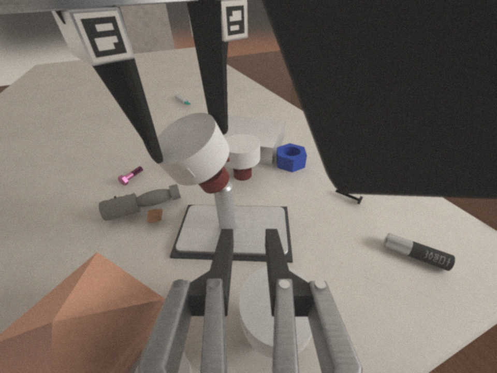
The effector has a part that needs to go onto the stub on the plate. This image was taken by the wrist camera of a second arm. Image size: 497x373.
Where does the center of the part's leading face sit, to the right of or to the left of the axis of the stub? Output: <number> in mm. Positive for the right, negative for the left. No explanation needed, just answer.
-5.2

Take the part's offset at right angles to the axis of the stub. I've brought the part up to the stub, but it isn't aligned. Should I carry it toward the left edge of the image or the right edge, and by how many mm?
The right edge, 5.2 mm

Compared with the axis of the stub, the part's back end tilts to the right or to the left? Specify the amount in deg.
Left, 20°

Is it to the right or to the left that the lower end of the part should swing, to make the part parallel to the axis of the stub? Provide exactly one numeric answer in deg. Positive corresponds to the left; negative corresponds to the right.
20

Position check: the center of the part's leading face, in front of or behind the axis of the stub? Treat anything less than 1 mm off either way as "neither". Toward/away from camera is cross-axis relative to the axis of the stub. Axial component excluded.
In front

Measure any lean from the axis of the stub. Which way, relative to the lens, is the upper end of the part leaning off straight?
Toward the lens

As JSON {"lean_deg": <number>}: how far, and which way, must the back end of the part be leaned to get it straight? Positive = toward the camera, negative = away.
{"lean_deg": -9}

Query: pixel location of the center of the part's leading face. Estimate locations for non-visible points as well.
(215, 181)

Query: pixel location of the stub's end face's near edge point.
(223, 189)

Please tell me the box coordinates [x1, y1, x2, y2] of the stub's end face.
[214, 179, 229, 189]

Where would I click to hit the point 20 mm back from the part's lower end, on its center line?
(204, 165)

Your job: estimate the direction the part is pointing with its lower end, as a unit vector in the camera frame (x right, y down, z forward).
[0.34, 0.56, 0.76]

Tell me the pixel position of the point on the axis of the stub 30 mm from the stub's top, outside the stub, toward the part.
(218, 154)

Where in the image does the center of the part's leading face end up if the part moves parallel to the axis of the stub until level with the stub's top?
(217, 190)

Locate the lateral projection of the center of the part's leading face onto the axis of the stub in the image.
(221, 175)
